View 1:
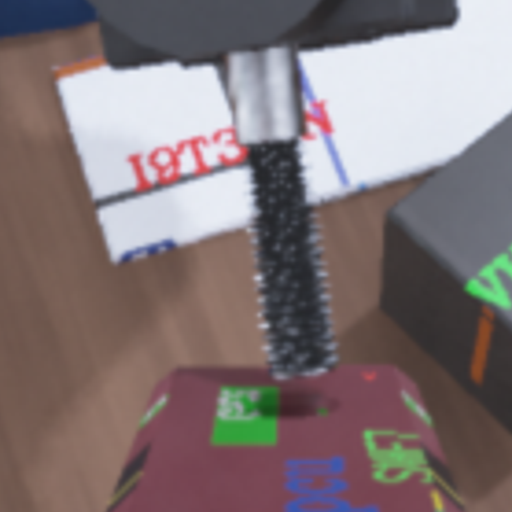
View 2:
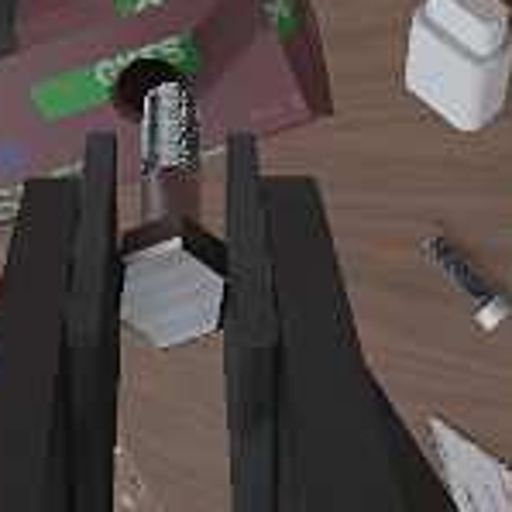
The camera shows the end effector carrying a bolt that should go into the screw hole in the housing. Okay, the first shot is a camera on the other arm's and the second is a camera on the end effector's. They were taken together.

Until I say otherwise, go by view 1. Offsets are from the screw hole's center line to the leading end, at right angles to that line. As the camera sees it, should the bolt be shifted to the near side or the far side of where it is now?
the near side
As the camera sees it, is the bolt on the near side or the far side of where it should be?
the far side
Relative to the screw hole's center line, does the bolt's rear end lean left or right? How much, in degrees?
7.2° left
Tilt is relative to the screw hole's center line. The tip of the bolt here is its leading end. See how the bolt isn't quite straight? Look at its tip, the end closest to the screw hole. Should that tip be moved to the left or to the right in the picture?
Left
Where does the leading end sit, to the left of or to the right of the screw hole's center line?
Right
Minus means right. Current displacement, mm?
-1.0 mm
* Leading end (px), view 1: (303, 371)
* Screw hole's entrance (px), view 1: (284, 404)
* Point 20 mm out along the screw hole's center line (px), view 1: (282, 15)
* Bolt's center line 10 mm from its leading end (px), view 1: (278, 184)
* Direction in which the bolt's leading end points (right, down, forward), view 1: [0.13, 0.98, 0.16]
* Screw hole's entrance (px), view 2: (149, 90)
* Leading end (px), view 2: (170, 107)
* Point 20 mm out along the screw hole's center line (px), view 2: (146, 274)
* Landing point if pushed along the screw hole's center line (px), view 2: (170, 96)
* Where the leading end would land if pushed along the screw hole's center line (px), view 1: (303, 399)
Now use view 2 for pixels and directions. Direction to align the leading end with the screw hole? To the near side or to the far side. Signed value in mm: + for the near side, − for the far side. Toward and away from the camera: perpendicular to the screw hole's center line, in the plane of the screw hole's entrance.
0.5
